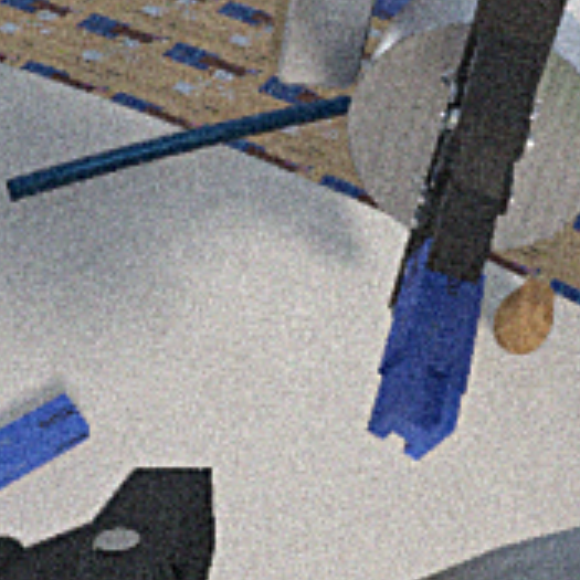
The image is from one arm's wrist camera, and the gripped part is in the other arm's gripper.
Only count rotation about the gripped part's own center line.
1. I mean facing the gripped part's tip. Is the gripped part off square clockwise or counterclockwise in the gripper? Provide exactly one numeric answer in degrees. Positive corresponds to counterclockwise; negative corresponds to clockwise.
-21
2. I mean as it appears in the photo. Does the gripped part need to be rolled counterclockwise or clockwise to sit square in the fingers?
Counterclockwise
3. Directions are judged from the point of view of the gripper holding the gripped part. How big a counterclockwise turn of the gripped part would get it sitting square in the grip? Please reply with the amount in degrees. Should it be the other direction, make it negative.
-21
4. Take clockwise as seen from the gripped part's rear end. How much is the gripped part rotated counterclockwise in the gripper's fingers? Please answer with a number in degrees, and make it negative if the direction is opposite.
21
